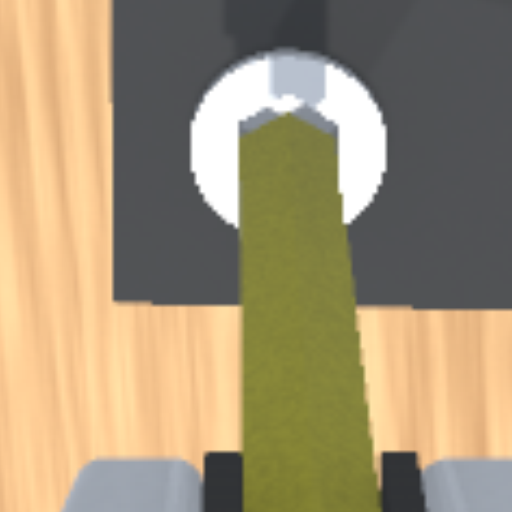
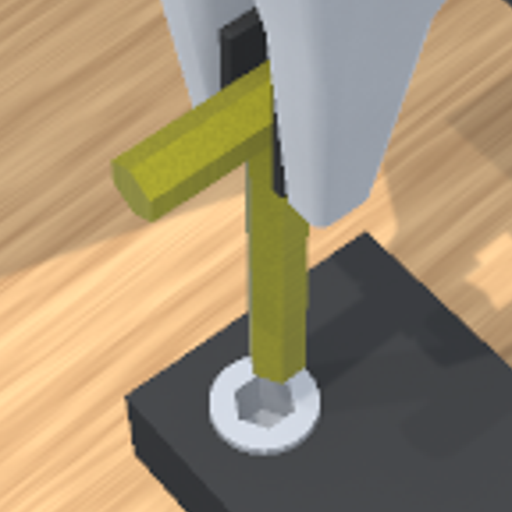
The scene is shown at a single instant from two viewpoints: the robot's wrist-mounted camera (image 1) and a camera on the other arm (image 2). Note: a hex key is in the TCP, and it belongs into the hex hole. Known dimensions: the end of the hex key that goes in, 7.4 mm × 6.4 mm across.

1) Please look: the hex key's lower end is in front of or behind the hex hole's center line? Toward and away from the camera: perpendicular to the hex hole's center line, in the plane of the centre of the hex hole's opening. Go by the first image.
in front
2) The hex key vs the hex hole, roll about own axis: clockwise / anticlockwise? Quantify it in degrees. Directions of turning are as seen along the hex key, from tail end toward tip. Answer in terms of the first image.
0°
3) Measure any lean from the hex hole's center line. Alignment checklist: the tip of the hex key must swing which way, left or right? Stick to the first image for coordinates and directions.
right
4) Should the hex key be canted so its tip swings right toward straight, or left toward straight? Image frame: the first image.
Right
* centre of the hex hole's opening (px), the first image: [288, 149]
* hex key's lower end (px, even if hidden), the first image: [287, 160]
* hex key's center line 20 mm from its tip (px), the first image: [295, 299]
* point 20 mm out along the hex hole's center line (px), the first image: [284, 276]
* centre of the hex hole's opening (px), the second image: [264, 401]
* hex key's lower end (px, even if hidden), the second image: [276, 360]
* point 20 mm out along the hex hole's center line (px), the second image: [259, 314]
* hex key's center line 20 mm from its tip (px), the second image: [277, 272]
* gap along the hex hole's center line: 7.4 mm
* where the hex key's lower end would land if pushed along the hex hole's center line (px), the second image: [278, 391]
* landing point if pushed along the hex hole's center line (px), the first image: [288, 119]
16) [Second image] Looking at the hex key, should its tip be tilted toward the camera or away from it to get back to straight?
toward
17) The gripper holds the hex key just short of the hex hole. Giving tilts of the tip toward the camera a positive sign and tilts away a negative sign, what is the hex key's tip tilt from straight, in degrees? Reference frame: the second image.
-2°
